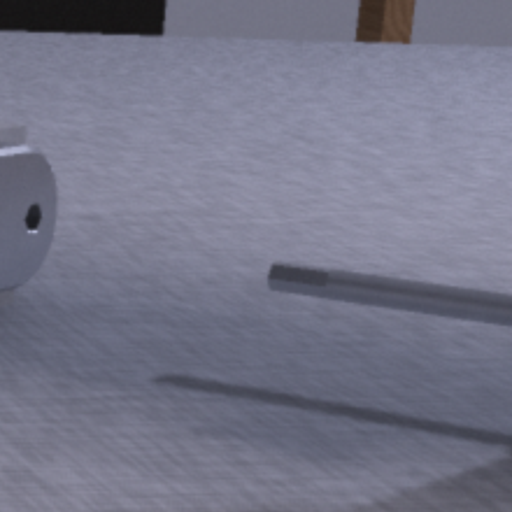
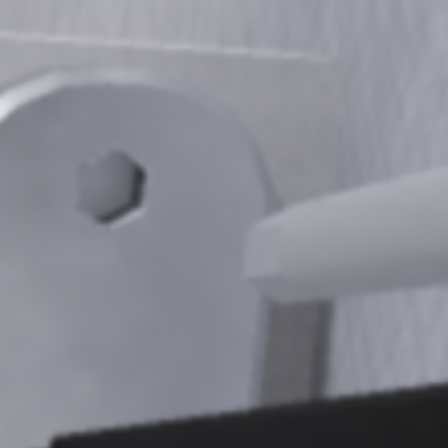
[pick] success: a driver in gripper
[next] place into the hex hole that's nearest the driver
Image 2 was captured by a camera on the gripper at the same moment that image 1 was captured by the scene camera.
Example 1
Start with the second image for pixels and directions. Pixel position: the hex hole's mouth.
(112, 188)
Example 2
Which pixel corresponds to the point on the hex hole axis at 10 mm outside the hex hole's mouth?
(133, 199)
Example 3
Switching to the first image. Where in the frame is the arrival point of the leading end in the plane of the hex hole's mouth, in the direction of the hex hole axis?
(32, 232)
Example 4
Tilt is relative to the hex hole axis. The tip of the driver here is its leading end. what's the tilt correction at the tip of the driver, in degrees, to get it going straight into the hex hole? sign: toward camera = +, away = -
-7°
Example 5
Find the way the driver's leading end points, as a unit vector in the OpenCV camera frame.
[-0.84, -0.17, 0.52]
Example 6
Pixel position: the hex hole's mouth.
(33, 218)
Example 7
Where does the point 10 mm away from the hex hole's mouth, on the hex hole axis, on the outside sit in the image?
(81, 226)
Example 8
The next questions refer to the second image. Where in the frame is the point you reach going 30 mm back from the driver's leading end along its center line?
(424, 230)
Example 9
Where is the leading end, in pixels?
(282, 255)
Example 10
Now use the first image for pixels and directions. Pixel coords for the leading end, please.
(272, 275)
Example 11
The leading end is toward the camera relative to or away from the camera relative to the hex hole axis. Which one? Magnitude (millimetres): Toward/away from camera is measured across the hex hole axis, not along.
Away, 1 mm
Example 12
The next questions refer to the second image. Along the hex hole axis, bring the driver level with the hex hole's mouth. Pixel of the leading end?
(148, 189)
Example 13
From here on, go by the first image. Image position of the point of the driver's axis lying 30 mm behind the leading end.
(452, 302)
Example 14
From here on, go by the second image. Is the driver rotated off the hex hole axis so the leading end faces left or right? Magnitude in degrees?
0°
